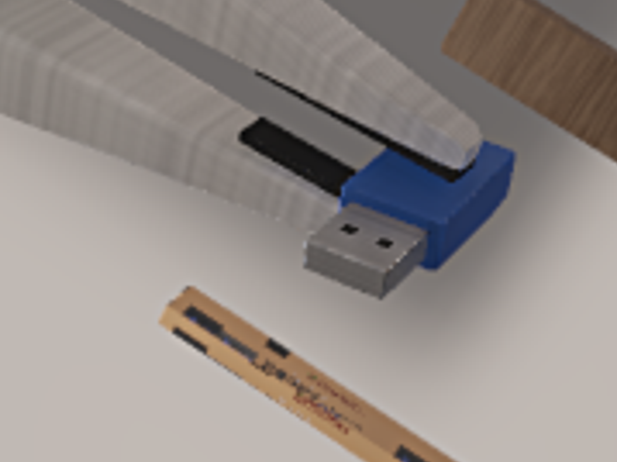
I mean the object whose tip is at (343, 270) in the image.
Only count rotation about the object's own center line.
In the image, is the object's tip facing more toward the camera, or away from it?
toward

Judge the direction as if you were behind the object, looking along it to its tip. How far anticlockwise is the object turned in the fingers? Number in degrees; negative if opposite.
-9.2
